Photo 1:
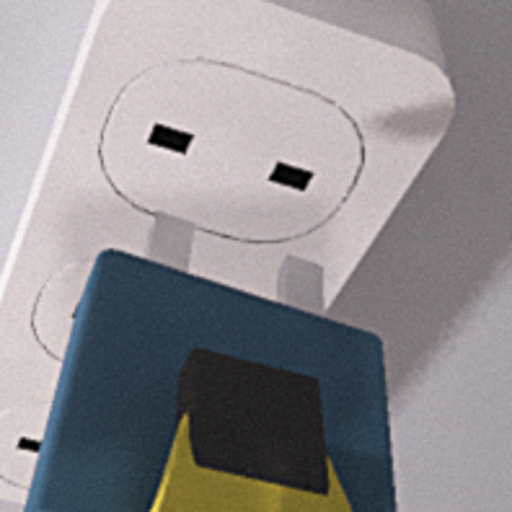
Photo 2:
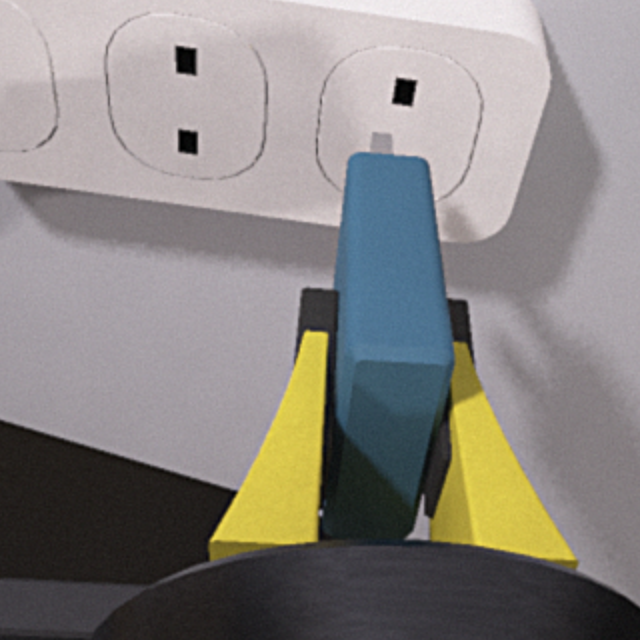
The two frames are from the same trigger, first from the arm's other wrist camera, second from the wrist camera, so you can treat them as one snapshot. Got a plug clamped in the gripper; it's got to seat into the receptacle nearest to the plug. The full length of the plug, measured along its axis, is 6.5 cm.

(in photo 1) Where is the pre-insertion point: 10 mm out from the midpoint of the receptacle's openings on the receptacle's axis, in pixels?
[230, 196]
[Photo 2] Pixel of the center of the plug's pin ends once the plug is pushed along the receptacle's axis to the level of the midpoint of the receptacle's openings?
[379, 140]
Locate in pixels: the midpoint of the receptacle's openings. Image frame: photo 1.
[231, 158]
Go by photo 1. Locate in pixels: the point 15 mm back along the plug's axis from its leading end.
[231, 307]
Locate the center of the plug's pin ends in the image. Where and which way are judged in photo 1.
[237, 245]
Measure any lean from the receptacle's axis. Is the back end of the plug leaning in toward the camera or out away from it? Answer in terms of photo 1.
toward
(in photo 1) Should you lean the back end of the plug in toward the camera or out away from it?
away
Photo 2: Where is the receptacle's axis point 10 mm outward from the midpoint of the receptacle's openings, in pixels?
[394, 160]
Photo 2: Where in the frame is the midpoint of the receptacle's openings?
[397, 133]
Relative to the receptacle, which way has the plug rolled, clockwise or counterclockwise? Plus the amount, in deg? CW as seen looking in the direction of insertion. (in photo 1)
1° counterclockwise
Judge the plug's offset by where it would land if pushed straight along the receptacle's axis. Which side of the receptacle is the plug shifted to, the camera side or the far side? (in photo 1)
The far side, 4 mm.
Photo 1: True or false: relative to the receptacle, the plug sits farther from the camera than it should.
True
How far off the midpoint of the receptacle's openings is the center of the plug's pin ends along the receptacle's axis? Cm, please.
1.7 cm
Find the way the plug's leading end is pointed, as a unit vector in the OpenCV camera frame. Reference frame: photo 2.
[-0.03, -0.57, 0.82]
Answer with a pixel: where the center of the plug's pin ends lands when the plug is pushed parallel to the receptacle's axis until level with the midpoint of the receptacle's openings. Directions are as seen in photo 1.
[238, 177]
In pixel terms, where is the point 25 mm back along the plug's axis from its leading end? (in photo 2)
[376, 269]
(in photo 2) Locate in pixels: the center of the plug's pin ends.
[374, 188]
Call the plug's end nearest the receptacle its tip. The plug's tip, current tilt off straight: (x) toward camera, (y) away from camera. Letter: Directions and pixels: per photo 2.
y
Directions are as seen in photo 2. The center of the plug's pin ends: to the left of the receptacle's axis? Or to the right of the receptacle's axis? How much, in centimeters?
0.4 cm left
